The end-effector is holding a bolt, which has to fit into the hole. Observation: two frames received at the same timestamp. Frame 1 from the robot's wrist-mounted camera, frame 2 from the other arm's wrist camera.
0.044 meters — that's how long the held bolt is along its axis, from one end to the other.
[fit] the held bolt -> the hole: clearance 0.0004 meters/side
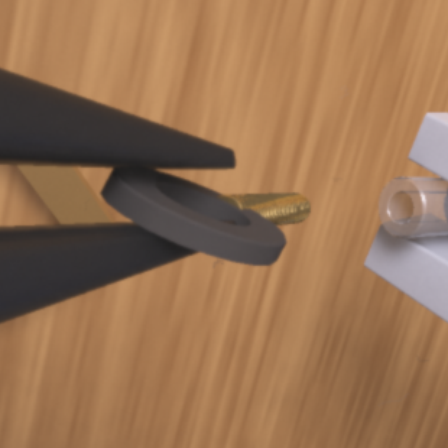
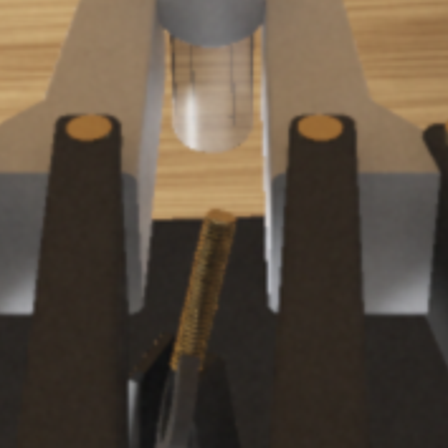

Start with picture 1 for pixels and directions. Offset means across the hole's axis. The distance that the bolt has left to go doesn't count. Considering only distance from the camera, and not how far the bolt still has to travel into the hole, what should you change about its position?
Move it closer to the camera
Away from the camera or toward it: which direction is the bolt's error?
Away from the camera.
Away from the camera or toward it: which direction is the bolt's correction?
Toward the camera.
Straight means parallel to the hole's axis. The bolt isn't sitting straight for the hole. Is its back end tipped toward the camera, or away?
Toward
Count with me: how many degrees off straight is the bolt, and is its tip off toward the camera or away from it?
28 degrees, away from the camera.
